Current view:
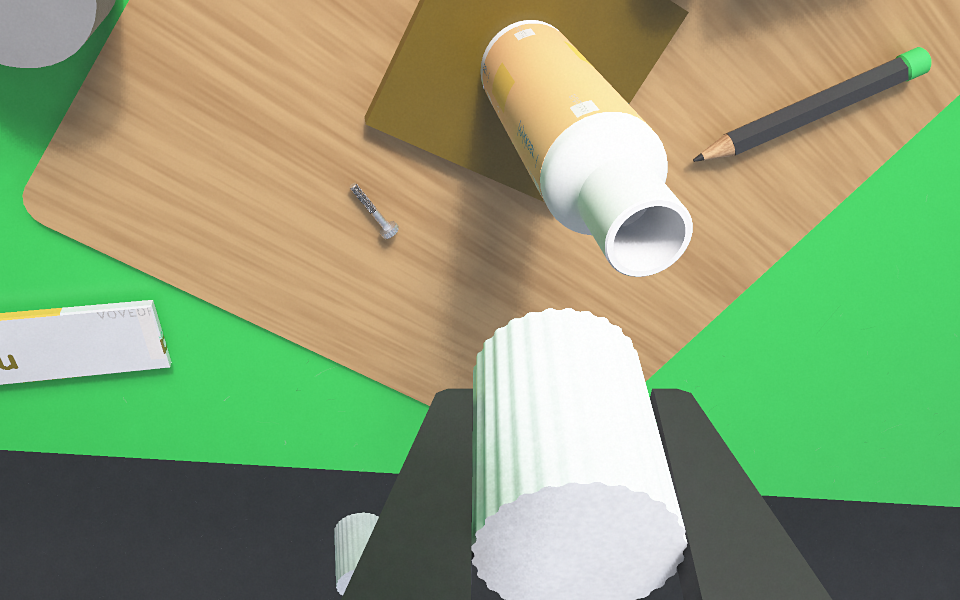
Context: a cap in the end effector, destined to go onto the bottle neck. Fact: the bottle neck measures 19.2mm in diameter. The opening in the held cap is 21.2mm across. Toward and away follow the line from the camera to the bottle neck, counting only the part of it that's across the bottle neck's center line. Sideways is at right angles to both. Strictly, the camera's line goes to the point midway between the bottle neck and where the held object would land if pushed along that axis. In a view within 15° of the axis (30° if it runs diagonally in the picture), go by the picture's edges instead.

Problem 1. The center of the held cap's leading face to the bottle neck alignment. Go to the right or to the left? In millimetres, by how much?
right, 25.5 mm

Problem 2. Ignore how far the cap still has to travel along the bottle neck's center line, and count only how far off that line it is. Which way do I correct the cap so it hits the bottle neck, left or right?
right

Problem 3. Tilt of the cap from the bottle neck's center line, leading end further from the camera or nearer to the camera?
further

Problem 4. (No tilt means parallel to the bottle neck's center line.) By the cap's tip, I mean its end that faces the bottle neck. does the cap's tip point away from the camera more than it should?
yes
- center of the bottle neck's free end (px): [649, 239]
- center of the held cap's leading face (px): [555, 374]
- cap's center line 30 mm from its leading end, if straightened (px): [623, 542]
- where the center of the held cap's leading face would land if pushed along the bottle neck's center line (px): [497, 229]

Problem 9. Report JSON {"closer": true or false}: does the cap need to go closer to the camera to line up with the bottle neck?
{"closer": false}

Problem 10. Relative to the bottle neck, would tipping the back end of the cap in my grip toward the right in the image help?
Yes

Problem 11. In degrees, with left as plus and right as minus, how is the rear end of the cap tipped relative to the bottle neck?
+9°
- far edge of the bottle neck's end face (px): [664, 270]
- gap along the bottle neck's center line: 43.5 mm
